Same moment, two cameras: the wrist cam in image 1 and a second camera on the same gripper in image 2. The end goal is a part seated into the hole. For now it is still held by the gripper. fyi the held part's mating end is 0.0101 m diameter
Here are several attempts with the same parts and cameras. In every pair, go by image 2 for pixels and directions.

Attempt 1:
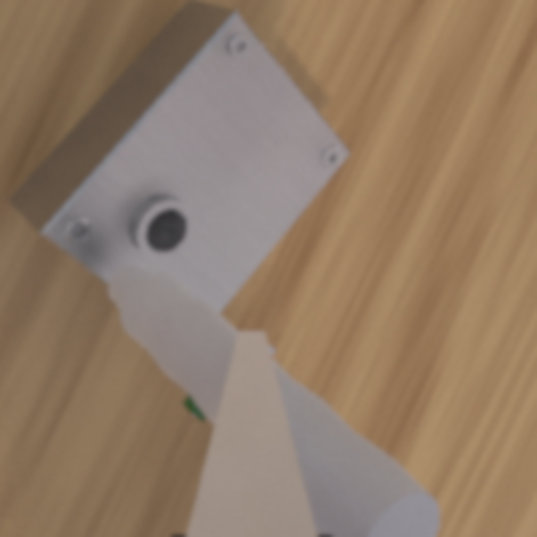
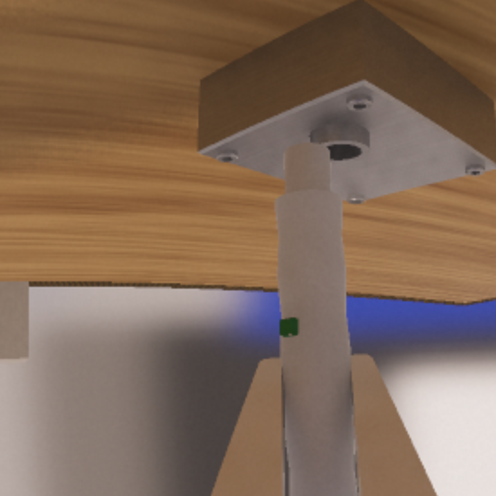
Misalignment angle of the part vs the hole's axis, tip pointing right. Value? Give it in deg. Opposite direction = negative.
-1
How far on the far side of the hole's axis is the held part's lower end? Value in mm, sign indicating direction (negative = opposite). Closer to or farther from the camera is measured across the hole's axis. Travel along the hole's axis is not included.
-11.7
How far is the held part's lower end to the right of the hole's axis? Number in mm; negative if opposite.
-7.6
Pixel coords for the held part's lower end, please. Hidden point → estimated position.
(307, 151)
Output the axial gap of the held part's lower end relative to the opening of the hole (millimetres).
4.4 mm

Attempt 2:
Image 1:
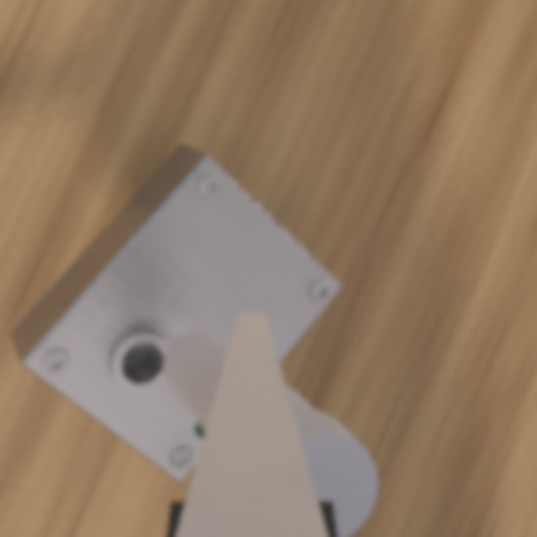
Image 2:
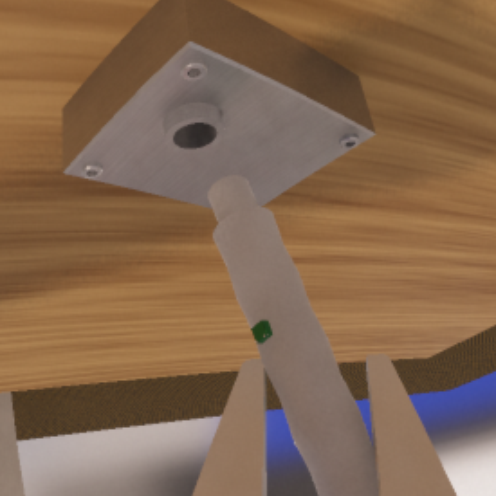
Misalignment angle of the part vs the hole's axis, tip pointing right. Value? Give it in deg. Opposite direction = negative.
-10
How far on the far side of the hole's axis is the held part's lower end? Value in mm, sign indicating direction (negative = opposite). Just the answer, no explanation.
6.9
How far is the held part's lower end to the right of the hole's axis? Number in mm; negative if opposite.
5.7
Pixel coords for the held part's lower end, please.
(227, 188)
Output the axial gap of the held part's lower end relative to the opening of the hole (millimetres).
12.2 mm
